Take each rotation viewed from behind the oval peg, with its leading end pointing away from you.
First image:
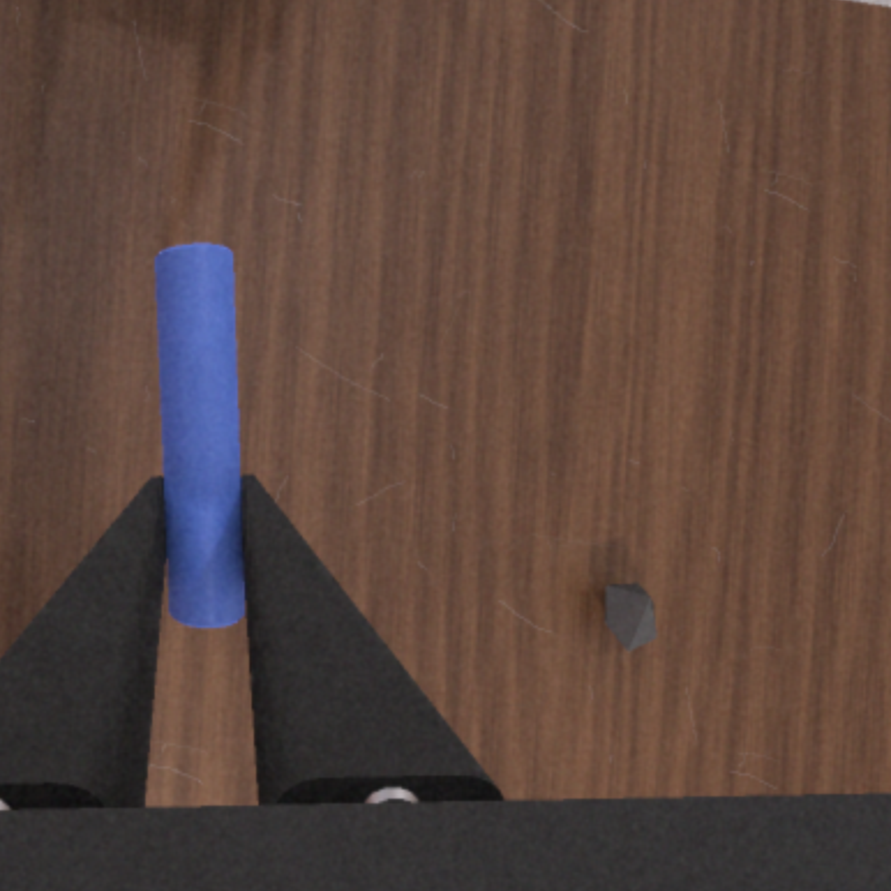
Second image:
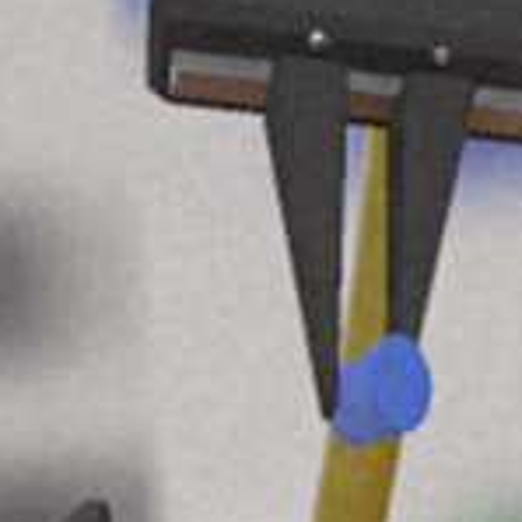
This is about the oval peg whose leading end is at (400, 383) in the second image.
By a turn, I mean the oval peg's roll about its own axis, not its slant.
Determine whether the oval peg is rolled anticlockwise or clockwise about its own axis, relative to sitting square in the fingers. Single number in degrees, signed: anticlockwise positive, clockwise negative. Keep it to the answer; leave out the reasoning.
-9

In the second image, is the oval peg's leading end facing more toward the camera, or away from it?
toward
